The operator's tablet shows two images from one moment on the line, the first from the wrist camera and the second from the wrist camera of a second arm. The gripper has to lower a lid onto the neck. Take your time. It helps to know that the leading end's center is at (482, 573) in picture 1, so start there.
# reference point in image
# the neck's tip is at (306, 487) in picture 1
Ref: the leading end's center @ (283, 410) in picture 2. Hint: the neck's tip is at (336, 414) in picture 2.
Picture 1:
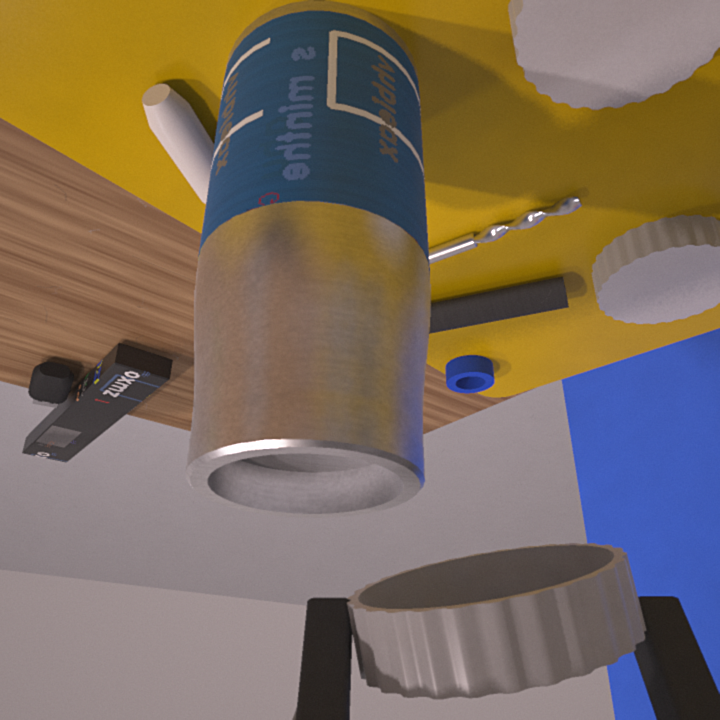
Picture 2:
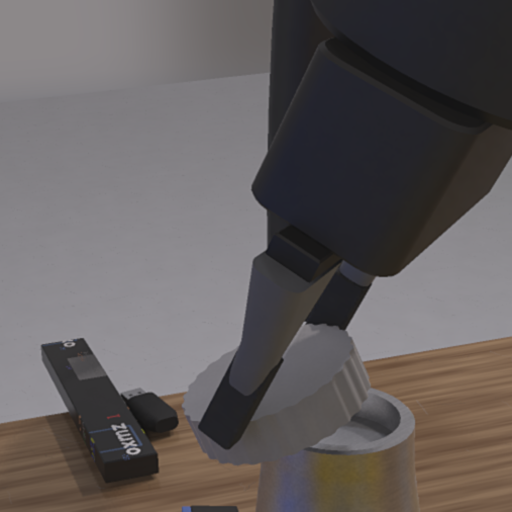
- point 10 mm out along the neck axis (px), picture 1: (304, 540)
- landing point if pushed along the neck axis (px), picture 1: (475, 488)
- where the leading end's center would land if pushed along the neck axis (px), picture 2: (284, 461)

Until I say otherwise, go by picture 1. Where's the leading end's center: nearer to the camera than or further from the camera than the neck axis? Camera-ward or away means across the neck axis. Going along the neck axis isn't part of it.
further

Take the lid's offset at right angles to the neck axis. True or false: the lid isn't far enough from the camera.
False
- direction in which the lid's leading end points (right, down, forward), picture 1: [-0.19, -0.97, 0.17]

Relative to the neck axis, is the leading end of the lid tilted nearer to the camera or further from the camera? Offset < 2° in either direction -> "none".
nearer
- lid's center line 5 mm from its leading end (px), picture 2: (276, 395)
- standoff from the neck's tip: 15.7 mm

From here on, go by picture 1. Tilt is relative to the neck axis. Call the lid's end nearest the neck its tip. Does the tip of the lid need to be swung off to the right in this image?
Yes.

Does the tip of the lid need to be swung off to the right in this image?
Yes.
